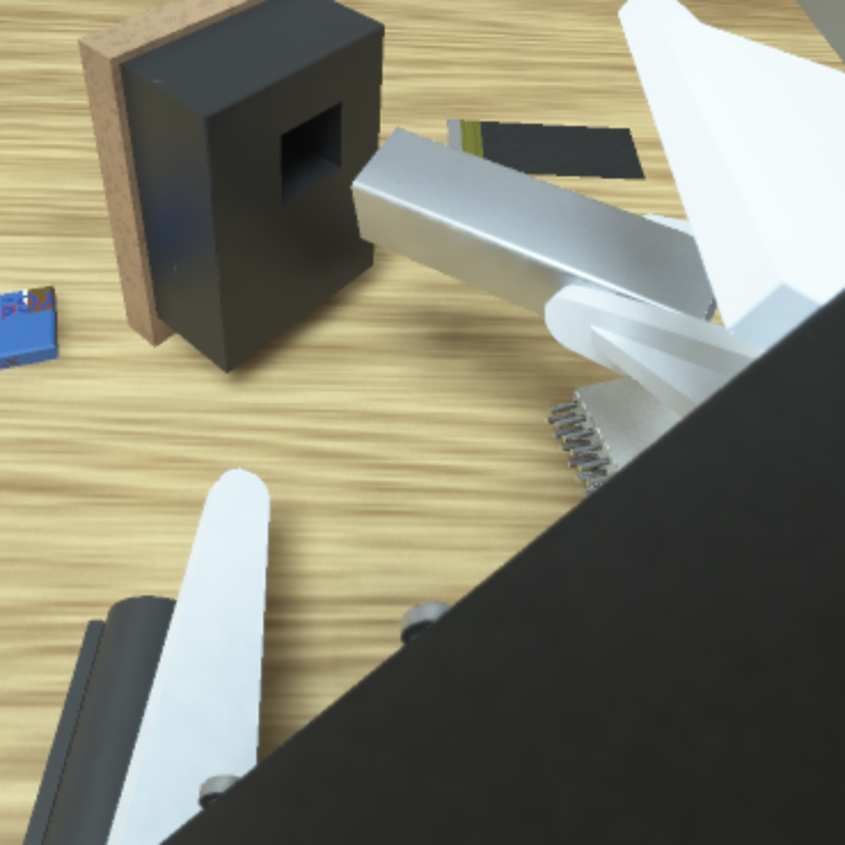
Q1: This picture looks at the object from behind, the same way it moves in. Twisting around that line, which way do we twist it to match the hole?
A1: Clockwise.
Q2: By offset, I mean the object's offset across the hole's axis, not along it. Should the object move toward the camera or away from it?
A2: away
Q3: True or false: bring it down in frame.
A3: True
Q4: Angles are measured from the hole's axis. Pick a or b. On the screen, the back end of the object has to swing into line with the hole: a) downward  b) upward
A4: a
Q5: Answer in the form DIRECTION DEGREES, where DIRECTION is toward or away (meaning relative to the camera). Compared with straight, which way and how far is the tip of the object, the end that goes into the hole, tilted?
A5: toward 6
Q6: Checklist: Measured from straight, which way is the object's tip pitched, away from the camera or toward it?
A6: The tip is pitched 6° toward the camera.
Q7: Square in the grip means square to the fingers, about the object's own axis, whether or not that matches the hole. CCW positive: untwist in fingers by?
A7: -14°
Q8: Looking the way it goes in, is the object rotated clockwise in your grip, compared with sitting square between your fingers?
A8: No
